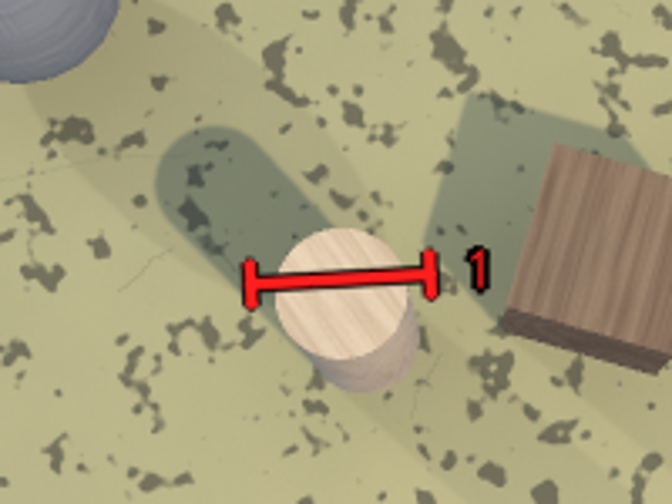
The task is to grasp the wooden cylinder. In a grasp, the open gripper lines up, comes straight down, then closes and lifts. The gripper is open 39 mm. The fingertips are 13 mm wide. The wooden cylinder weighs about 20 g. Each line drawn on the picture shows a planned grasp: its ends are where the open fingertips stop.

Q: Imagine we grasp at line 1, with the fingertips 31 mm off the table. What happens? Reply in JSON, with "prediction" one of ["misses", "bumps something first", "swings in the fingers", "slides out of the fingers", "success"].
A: {"prediction": "success"}
